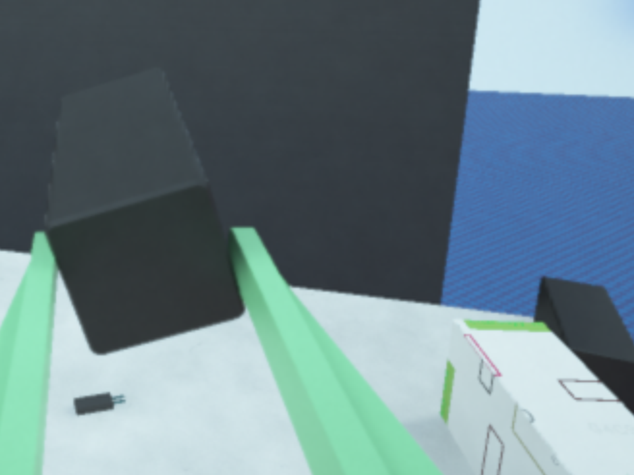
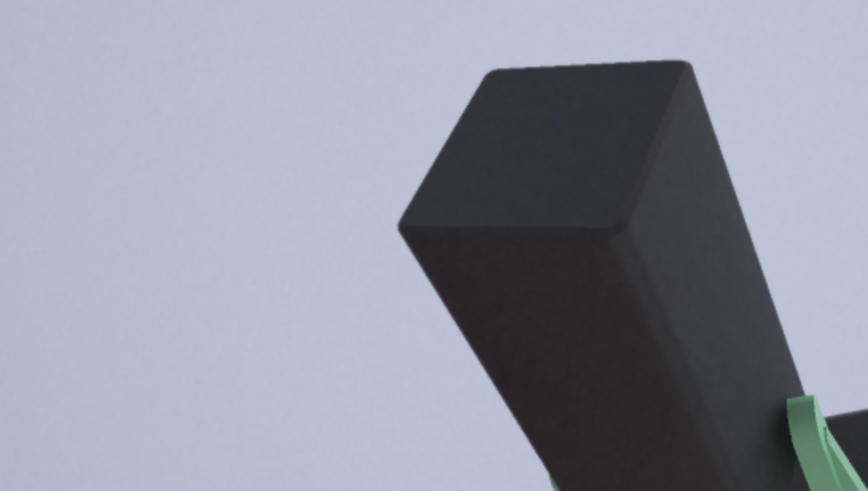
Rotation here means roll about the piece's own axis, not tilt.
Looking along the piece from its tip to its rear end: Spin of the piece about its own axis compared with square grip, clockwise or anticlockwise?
clockwise
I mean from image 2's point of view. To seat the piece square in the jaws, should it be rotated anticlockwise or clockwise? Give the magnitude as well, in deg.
16.8° anticlockwise
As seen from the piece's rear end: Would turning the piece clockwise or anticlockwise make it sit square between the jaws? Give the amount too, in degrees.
16.8° clockwise
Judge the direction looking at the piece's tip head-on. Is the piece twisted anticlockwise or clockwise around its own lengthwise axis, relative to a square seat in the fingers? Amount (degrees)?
16.8° clockwise
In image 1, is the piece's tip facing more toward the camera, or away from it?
away
